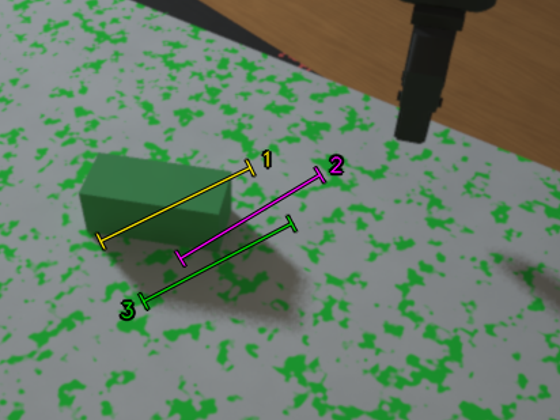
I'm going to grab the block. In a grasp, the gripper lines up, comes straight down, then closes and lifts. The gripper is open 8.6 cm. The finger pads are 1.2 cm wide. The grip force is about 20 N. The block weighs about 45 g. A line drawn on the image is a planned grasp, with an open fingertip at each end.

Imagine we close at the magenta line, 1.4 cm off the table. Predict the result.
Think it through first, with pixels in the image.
Open fingertips: [180, 258] and [319, 175]
Way in: clear.
The fingers overlap it by 1.2 cm from their tips.
They only catch its edge, so the first finger pushes it aside.
Answer: A finger catches its edge, and pushes it aside.
